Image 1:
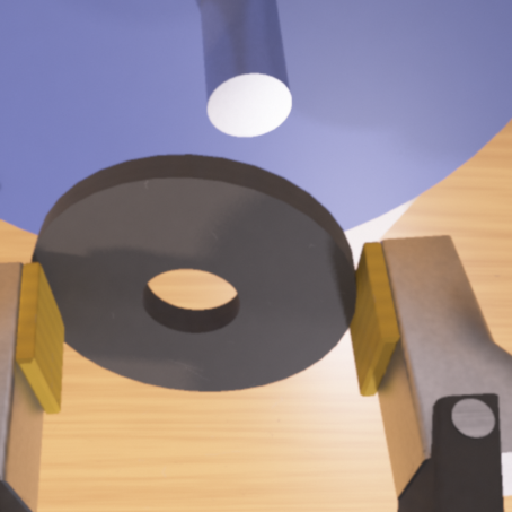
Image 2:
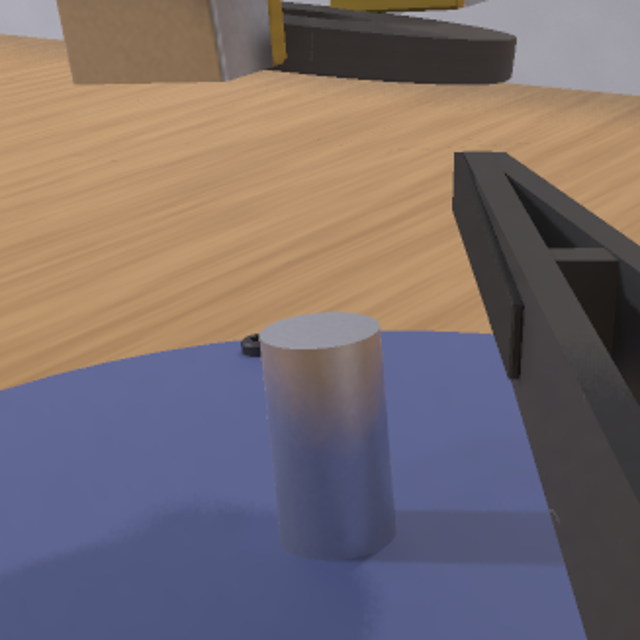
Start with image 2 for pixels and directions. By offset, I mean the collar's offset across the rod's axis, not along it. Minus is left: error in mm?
1.2 mm
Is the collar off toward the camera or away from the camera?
away from the camera
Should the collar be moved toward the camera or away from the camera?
toward the camera
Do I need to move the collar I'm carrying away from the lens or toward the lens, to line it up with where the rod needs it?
I need to move it toward the lens.
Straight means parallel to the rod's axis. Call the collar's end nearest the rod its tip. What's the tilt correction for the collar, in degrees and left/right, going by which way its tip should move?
11° right
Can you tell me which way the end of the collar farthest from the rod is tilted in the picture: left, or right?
Right
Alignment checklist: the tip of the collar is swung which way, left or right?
left
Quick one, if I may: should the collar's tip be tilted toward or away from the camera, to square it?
Away
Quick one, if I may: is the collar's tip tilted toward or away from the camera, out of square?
Toward
